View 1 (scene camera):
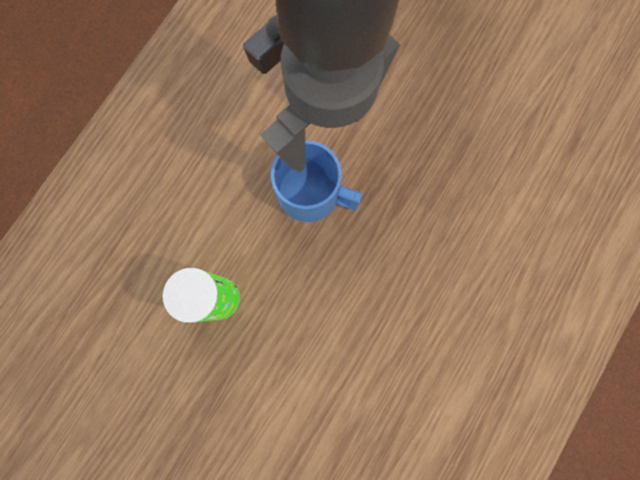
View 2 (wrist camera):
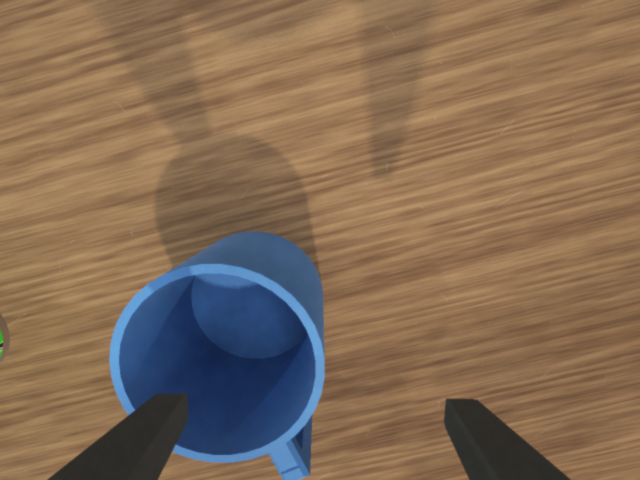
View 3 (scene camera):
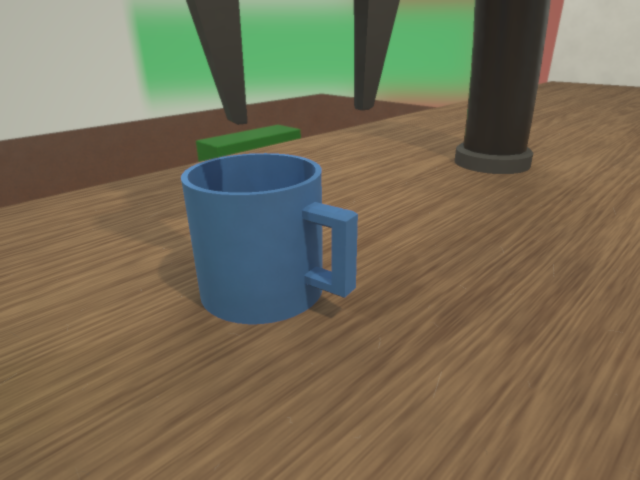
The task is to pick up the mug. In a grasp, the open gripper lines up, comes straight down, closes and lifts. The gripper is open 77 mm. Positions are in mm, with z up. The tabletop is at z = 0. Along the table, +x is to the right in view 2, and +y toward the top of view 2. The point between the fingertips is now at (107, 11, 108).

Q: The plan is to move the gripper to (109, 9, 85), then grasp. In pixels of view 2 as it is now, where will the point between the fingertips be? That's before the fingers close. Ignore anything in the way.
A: (320, 372)

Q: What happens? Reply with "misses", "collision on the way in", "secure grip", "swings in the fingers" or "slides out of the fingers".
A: misses

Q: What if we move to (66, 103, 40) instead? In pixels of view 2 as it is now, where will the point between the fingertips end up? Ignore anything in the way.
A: (224, 122)
